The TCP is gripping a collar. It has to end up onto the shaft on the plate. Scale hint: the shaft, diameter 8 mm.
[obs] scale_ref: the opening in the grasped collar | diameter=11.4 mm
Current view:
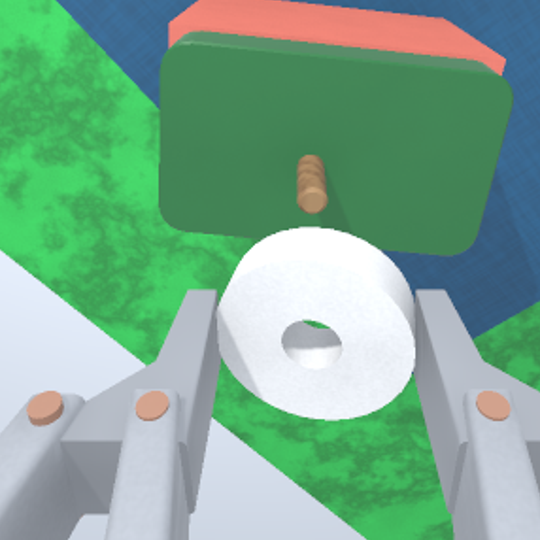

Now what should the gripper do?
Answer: Tilt the collar's tail end 11 degrees right, pivoting on its leading end. Shift the collar 4 mm closer to the camera. Then slide it straight on.
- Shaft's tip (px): (312, 202)
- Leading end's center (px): (320, 306)
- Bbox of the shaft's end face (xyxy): [301, 192, 324, 212]
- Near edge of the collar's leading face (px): (316, 226)
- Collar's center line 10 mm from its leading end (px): (312, 342)
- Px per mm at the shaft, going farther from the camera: 3.3
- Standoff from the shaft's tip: 37 mm
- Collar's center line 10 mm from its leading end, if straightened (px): (322, 342)
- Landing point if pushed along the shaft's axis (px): (315, 214)
